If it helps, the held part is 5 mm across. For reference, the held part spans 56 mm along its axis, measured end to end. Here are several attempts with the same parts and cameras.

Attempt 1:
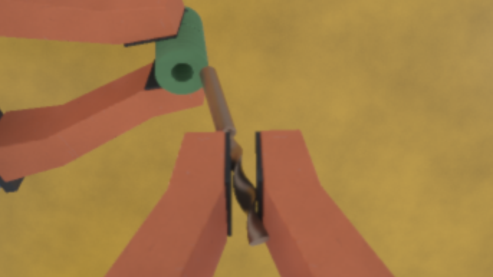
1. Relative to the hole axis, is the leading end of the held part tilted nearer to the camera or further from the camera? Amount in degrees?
Nearer, 6°
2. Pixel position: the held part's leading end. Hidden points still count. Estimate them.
(207, 72)
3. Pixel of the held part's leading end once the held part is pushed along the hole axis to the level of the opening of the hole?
(206, 66)
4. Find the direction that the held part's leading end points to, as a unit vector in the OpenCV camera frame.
[-0.24, -0.69, 0.69]

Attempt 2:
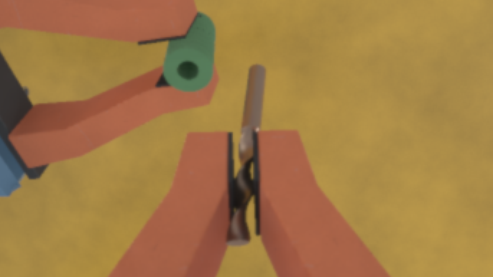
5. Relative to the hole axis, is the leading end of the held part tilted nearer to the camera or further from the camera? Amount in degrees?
Nearer, 9°
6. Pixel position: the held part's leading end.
(257, 70)
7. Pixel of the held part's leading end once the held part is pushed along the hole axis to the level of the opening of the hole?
(256, 51)
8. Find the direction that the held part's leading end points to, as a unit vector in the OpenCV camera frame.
[0.10, -0.70, 0.70]

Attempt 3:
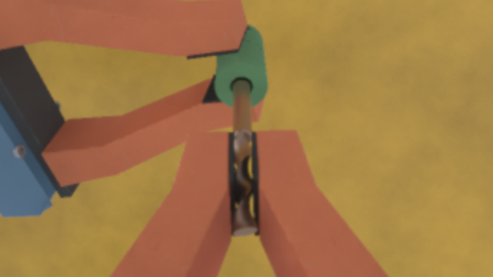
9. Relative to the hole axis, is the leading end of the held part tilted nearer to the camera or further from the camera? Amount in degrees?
0°
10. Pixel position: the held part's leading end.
(241, 86)
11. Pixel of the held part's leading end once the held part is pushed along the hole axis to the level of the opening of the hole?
(241, 86)
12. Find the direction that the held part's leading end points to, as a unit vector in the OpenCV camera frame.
[-0.01, -0.58, 0.82]

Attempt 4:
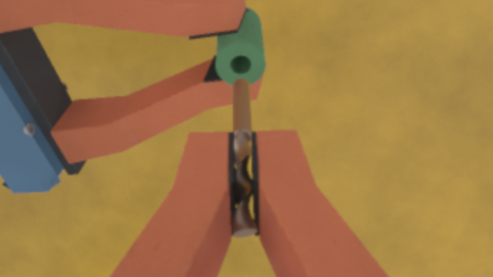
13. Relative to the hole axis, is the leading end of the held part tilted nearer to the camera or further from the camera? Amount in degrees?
0°
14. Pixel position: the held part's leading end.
(241, 84)
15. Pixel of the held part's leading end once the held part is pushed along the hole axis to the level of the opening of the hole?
(240, 65)
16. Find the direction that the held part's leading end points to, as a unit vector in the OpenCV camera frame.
[-0.01, -0.59, 0.81]

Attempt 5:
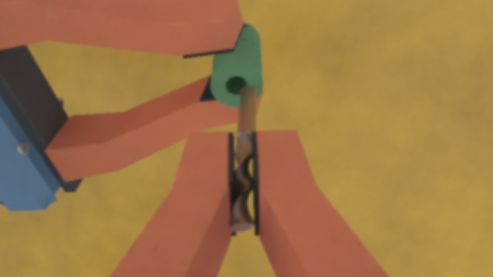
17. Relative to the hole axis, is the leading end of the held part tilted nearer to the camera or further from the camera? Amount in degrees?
Further, 5°
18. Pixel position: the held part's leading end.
(248, 92)
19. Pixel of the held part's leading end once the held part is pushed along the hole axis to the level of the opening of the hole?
(248, 89)
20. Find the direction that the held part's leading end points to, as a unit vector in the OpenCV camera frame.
[0.04, -0.53, 0.85]

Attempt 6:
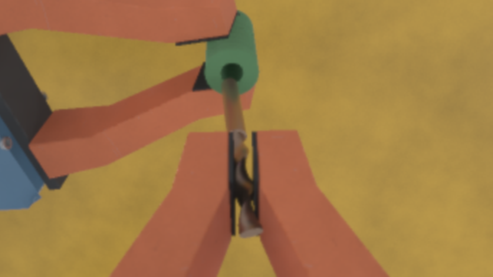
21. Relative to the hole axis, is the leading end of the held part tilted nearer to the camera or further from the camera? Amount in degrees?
0°
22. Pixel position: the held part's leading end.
(229, 84)
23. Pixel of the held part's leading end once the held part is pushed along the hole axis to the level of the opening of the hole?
(229, 84)
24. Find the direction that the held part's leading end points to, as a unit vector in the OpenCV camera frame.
[-0.10, -0.59, 0.80]

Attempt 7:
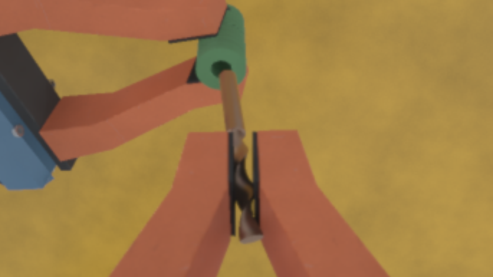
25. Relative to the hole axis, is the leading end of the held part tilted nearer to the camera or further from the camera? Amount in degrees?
0°
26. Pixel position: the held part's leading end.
(227, 76)
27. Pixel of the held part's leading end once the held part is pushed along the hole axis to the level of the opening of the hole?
(227, 59)
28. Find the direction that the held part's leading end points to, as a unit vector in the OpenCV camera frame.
[-0.11, -0.66, 0.75]

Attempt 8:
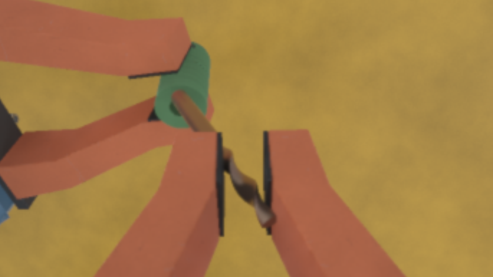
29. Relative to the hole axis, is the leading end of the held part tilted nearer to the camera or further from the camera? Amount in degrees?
Further, 8°
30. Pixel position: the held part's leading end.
(178, 96)
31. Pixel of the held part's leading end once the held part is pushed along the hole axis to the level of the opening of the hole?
(178, 94)
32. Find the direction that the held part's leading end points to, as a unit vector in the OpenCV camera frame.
[-0.43, -0.49, 0.76]
